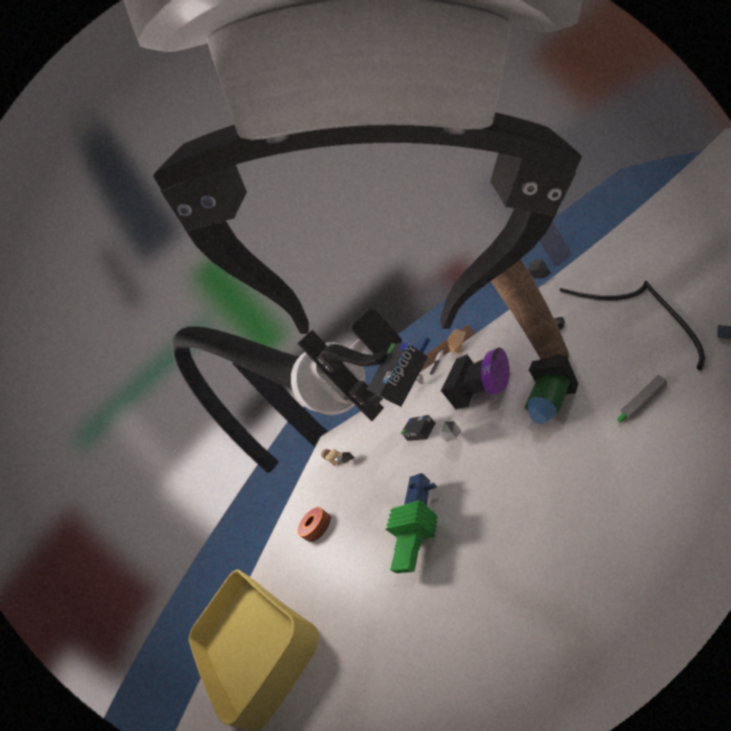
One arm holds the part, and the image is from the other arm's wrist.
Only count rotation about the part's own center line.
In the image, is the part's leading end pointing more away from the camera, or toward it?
Toward
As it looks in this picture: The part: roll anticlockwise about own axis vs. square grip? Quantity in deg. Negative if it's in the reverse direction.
17
